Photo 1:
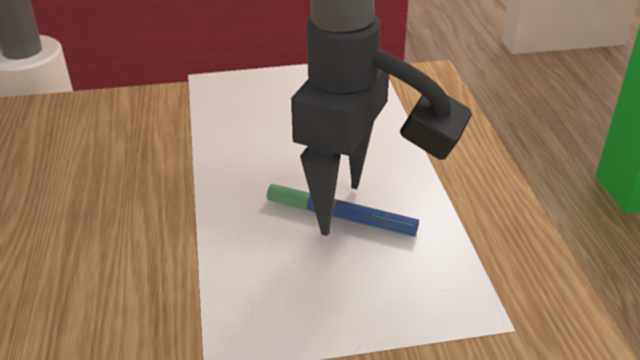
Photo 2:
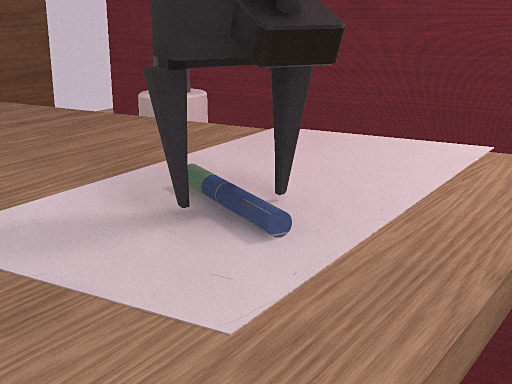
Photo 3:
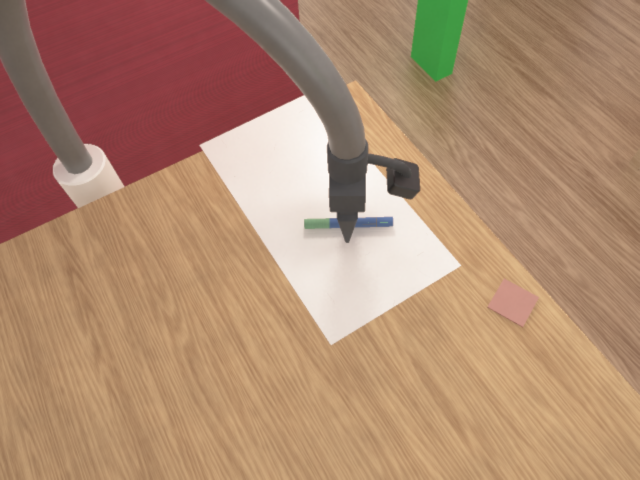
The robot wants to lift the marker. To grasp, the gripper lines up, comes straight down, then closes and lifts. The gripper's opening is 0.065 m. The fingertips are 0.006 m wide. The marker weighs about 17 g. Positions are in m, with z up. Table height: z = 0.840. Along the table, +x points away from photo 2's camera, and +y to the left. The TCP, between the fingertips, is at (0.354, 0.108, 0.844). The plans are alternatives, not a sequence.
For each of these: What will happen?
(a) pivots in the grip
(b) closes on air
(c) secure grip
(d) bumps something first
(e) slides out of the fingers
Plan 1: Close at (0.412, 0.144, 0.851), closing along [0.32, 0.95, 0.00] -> e
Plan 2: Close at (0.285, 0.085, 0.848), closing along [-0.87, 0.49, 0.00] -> e
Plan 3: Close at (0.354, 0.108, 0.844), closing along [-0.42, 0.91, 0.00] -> c
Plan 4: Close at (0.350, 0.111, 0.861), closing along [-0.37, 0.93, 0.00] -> b
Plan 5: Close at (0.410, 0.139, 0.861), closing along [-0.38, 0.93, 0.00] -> b
